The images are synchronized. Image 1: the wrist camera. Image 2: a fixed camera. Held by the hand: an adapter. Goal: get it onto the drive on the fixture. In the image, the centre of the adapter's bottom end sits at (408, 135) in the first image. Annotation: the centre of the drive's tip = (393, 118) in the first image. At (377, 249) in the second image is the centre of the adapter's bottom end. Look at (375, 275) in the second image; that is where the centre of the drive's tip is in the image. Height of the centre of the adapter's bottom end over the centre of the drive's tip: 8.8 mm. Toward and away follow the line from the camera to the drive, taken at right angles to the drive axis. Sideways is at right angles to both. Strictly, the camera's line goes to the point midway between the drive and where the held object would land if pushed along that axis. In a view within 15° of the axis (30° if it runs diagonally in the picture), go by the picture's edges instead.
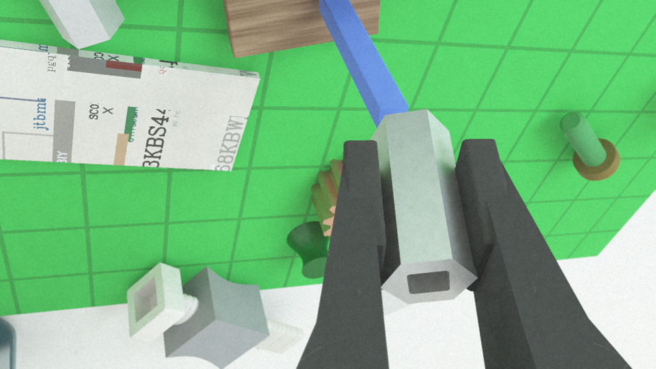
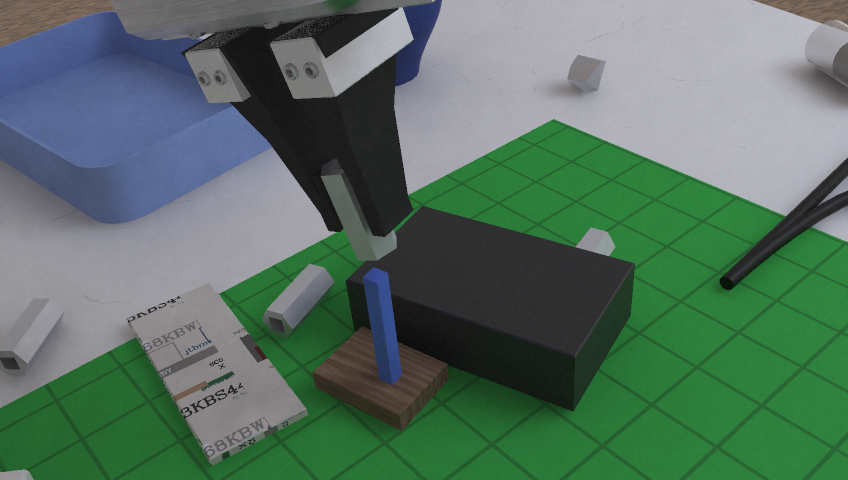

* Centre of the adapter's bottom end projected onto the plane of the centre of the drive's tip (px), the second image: (380, 269)
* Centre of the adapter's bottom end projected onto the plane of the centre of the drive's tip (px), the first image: (393, 107)
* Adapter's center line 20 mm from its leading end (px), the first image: (419, 218)

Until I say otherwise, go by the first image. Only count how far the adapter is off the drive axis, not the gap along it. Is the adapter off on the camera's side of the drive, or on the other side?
the camera's side

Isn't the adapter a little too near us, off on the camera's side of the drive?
Yes
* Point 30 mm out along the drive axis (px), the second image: (364, 201)

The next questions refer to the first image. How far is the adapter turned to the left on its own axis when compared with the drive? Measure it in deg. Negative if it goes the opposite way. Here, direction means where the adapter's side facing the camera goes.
10

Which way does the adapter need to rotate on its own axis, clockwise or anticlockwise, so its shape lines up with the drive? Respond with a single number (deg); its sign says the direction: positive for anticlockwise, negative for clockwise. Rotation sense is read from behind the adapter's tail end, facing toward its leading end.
-10
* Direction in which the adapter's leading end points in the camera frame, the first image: [-0.02, -0.78, 0.62]
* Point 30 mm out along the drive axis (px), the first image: (449, 226)
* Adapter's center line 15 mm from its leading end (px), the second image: (361, 211)
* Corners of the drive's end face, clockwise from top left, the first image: (379, 109), (408, 104), (405, 126), (377, 132)

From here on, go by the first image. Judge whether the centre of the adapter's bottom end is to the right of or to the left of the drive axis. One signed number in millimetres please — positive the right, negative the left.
1.1

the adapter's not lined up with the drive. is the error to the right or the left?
to the right

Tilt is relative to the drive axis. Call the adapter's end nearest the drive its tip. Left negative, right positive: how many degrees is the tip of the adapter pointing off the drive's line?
15°

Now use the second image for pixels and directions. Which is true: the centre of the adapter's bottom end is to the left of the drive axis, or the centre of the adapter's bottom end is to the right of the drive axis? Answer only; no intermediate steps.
Right
